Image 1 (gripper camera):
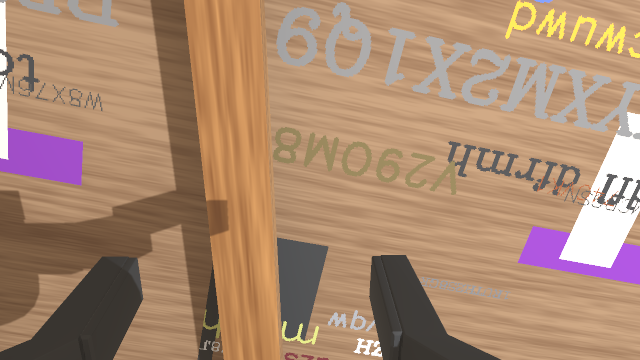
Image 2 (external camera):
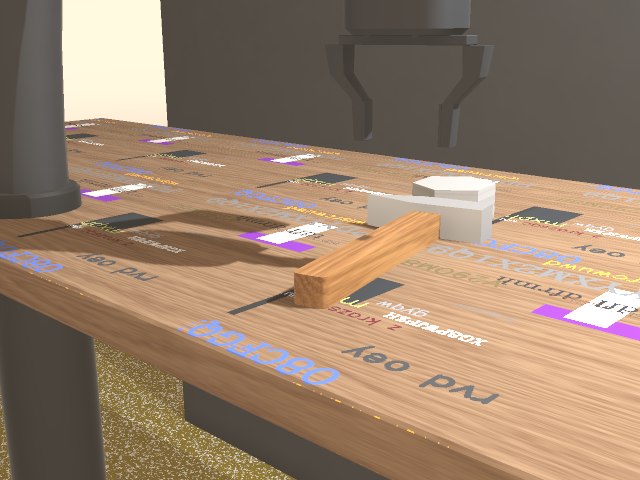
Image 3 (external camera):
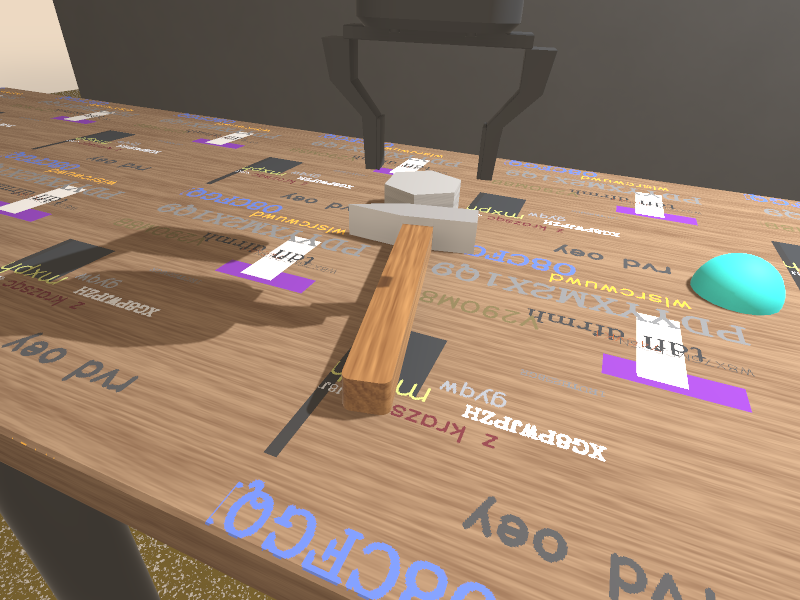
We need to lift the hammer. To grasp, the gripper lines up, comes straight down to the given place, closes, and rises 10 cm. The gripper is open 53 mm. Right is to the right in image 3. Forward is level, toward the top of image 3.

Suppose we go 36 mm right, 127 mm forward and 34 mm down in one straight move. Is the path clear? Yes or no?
Yes
